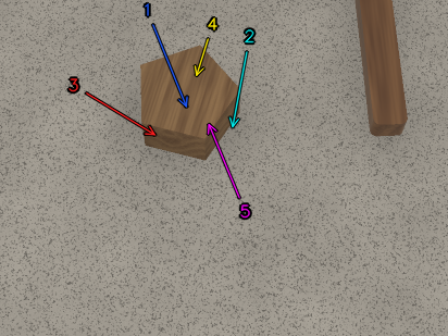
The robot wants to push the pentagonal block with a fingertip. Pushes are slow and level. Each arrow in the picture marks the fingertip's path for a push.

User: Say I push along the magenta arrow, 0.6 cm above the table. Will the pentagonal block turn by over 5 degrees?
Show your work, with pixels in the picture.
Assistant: The push goes from [239, 197] to [208, 124].
In the picture, it goes mostly up.
The center of mass is at [186, 103]. Projected to the push's height, it's at [186, 111].
The push's line passes right of the center of mass.
Pushing up, right of the center of mass, turns it counterclockwise.
Answer: Yes.
